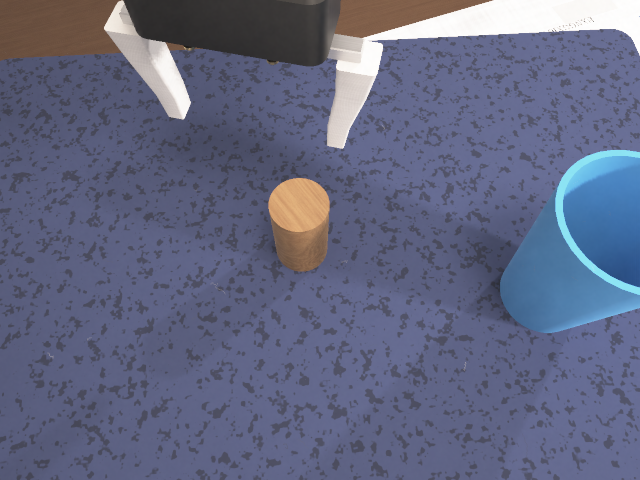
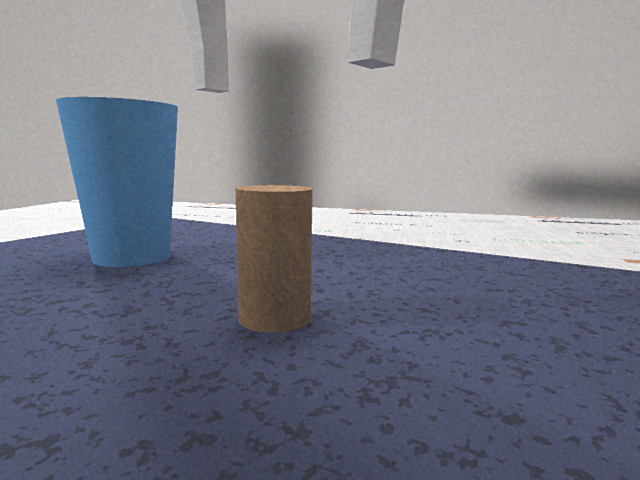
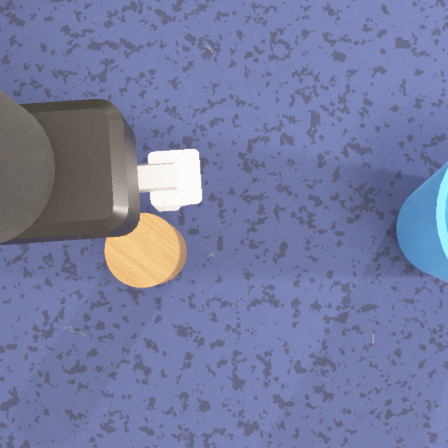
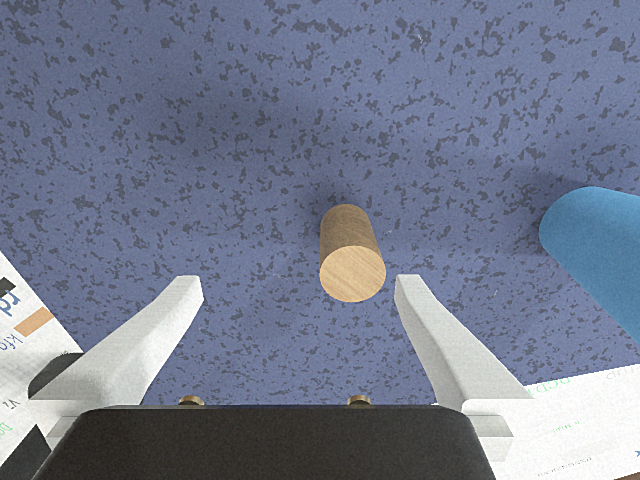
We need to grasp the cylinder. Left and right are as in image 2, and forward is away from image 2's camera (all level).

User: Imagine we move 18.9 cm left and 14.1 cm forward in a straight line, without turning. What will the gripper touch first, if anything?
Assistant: The cup
